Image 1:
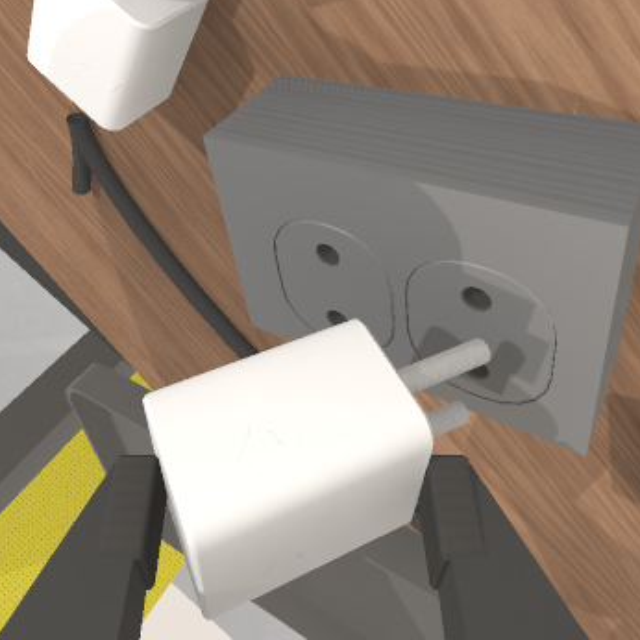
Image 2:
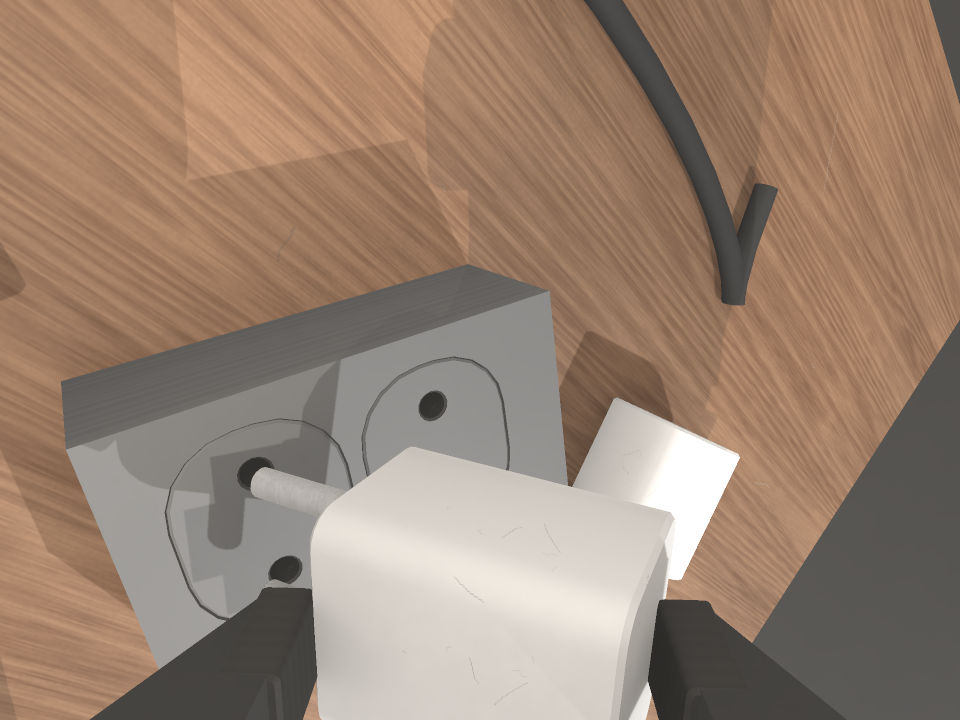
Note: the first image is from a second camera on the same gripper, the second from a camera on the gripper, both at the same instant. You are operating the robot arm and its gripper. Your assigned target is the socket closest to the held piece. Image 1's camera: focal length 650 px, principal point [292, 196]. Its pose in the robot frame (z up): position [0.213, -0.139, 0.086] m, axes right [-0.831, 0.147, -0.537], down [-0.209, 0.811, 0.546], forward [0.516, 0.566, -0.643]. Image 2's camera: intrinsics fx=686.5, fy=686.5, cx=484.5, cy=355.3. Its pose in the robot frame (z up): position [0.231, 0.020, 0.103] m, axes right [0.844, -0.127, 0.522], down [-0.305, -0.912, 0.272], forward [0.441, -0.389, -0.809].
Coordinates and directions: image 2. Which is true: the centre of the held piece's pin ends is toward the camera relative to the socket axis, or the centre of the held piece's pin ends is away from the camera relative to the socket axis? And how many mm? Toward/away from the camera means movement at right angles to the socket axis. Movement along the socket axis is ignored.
3.5 mm toward

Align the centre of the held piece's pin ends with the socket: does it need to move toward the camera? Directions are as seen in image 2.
No

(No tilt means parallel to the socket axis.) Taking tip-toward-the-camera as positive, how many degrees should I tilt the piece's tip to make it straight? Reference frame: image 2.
-13 degrees

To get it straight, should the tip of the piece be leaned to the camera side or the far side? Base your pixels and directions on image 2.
Lean it 13° to the far side.

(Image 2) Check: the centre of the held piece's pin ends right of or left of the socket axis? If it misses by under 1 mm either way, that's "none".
Left

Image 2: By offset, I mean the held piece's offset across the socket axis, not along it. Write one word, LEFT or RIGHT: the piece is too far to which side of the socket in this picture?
LEFT

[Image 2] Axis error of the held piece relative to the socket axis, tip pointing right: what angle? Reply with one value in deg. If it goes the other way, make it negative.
-31

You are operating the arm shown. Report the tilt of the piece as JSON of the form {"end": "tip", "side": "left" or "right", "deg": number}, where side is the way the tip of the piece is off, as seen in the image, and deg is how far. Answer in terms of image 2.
{"end": "tip", "side": "left", "deg": 31}

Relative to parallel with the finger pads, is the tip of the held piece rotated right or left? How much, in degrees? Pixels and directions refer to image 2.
66 deg left

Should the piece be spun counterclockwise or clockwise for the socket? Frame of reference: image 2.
Counterclockwise

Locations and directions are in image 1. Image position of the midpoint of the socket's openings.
[475, 335]

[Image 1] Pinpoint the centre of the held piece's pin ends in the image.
[473, 381]

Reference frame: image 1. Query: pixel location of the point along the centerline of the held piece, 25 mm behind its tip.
[352, 433]

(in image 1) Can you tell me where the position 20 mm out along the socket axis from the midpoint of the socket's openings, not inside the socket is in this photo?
[433, 416]

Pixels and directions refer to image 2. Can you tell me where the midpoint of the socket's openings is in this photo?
[271, 524]

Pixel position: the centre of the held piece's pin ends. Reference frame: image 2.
[263, 538]

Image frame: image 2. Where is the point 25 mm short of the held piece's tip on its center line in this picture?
[408, 590]

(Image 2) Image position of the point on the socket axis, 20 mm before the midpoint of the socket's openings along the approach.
[310, 593]

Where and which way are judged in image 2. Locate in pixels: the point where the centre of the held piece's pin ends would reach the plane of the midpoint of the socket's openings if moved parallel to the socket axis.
[250, 514]

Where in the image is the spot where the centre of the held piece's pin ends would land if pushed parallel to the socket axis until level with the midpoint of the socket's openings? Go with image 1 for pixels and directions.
[488, 351]
